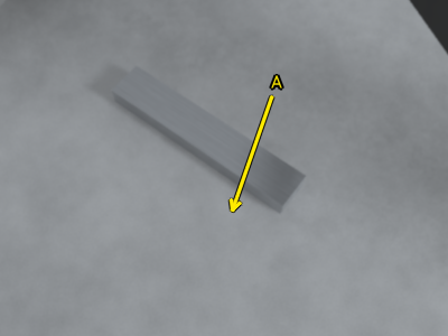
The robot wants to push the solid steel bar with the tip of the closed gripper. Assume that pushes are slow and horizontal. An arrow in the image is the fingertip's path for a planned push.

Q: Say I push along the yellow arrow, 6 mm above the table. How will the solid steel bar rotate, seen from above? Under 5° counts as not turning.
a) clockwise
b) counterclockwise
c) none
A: a
